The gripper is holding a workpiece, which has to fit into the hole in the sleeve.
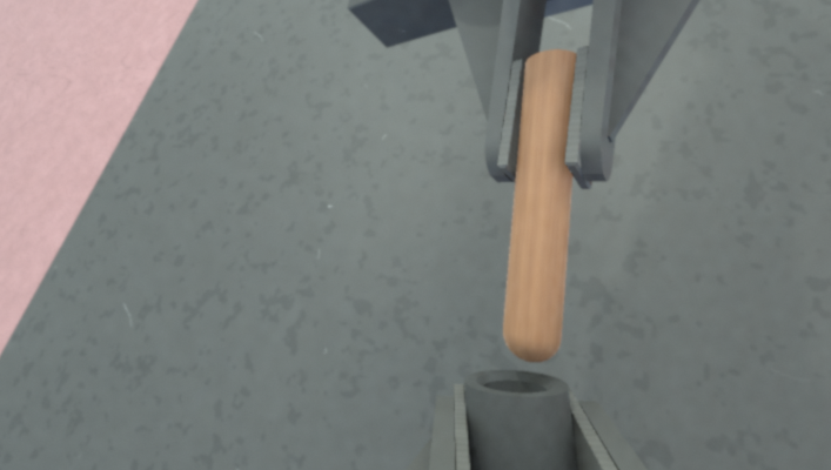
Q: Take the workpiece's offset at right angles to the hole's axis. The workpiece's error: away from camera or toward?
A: Away from the camera.
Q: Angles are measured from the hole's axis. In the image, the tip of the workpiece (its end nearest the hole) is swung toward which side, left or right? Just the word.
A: left
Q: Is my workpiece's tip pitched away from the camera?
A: Yes.
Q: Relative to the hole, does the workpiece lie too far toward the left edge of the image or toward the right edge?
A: It lies too far toward the right edge.
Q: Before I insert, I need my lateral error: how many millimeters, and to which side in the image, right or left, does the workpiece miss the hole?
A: 3.1 mm, right
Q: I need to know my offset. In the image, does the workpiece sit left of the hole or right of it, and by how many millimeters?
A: Right of it, 3.1 mm
